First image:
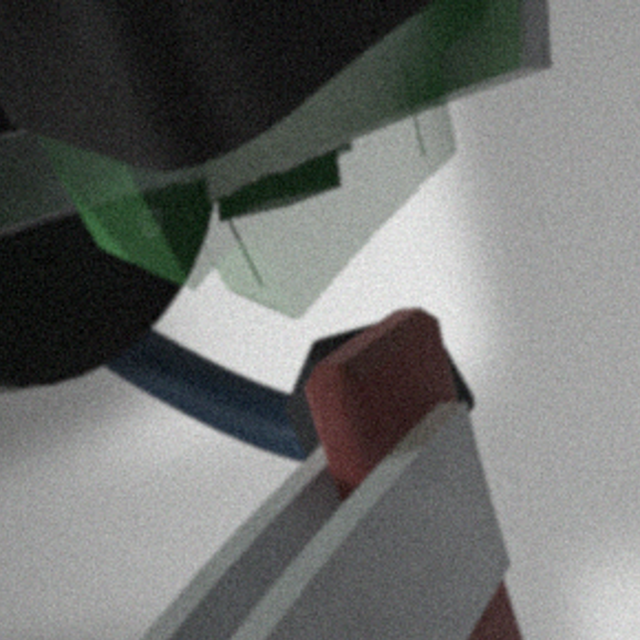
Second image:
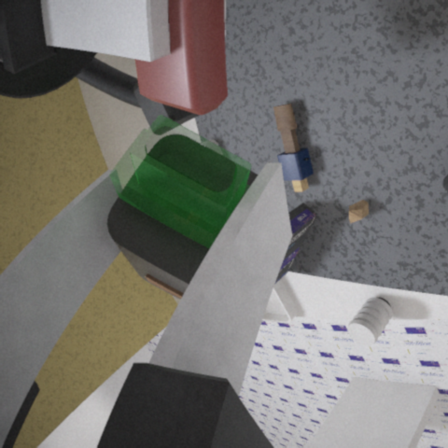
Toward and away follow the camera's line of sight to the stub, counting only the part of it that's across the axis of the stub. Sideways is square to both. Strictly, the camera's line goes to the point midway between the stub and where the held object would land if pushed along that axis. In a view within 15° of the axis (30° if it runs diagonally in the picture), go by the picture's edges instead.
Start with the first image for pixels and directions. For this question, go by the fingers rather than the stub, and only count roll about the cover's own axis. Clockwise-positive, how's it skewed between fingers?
-16°
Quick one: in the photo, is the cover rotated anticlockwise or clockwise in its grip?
It's rotated anticlockwise in its grip.
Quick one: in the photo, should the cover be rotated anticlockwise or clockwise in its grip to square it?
It should be rotated clockwise in its grip.
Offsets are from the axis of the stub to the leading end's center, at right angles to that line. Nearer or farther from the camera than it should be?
nearer
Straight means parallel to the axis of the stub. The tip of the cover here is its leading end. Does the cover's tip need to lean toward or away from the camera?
It needs to lean toward the camera.
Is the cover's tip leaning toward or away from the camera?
It's leaning away from the camera.
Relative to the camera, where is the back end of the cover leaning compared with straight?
Toward the camera
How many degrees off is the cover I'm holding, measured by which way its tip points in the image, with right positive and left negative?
8°
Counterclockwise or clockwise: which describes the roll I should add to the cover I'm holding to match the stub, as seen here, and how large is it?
Counterclockwise, 15°.
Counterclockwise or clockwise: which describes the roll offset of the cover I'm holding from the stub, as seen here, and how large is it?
Clockwise, 15°.
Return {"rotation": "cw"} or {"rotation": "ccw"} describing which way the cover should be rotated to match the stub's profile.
{"rotation": "ccw"}
